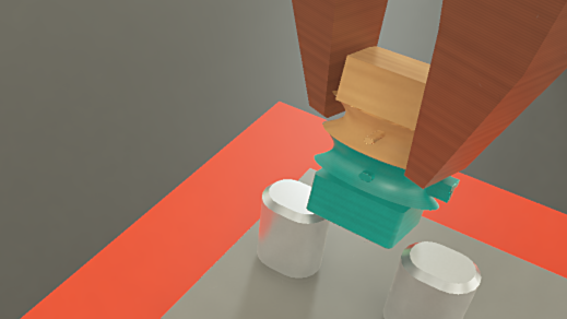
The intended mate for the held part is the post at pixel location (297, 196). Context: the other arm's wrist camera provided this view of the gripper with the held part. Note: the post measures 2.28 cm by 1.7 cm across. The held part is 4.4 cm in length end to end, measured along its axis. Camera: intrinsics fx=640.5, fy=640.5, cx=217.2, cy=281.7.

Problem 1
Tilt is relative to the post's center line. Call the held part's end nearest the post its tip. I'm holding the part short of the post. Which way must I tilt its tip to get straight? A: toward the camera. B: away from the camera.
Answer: B

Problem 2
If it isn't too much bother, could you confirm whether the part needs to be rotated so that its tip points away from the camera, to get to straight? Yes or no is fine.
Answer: Yes

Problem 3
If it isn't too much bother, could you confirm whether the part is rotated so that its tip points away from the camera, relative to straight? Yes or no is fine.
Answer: No

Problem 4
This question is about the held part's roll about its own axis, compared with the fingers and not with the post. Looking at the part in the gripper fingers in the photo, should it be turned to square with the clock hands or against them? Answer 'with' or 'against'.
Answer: with

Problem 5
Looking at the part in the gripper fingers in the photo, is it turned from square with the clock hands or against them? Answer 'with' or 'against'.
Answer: against

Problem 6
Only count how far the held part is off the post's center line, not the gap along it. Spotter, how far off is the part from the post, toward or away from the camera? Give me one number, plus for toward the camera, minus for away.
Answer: +6.9 mm

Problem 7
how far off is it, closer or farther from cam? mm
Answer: closer, 6.9 mm

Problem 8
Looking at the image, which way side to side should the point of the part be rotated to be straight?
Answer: Right

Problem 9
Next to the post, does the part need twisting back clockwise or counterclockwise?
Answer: counterclockwise

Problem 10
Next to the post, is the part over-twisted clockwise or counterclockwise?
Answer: clockwise

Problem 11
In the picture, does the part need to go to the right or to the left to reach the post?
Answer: It needs to go to the left.
